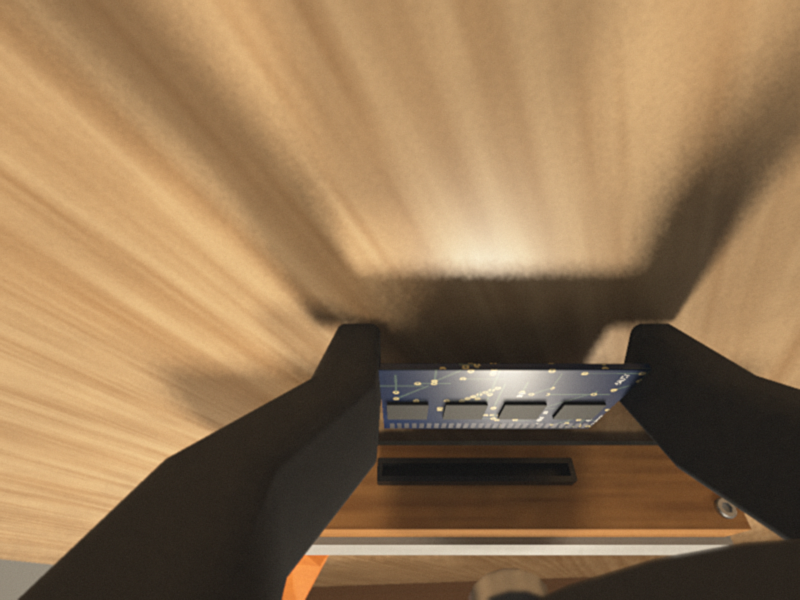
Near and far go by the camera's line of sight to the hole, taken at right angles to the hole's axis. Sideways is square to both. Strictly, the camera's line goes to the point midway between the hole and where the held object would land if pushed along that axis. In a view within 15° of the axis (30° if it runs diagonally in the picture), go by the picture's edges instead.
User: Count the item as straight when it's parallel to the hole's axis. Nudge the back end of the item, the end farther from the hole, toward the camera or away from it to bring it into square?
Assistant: Away from it

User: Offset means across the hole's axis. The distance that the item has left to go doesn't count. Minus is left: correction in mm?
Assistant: 3 mm

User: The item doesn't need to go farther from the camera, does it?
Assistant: No, it doesn't.

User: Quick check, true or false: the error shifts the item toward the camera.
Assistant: False
